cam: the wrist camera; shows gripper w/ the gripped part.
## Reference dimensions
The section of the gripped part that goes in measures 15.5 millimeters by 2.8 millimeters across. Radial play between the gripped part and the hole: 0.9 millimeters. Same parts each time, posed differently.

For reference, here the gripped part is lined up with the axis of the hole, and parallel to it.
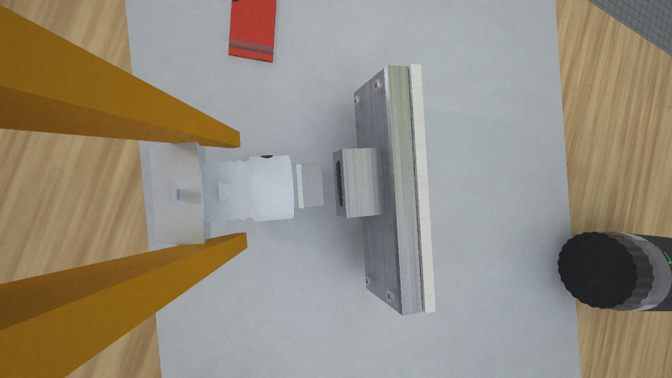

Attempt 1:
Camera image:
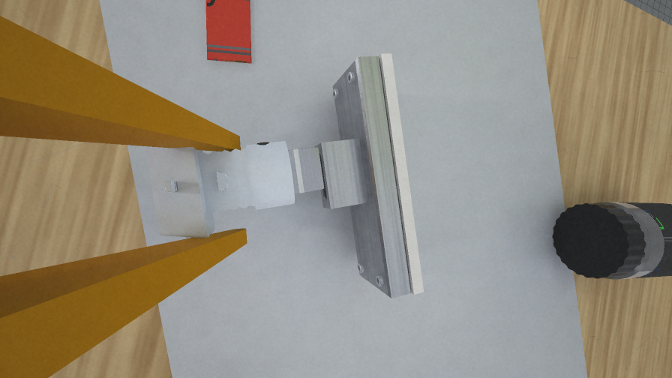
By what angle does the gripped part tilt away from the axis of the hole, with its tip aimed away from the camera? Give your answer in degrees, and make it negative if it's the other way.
0.0
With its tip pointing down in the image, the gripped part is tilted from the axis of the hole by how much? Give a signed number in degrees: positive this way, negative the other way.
0.0
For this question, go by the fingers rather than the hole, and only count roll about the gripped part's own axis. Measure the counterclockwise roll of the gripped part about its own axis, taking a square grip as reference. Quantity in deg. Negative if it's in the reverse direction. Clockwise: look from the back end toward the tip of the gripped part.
-0.1
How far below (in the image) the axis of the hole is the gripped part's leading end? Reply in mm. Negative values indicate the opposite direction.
-3.2
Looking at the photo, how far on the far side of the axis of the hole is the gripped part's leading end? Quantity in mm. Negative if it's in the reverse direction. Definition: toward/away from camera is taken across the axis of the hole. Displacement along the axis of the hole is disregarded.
-6.2
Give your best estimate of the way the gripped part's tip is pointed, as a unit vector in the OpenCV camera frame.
[0.95, -0.15, 0.27]
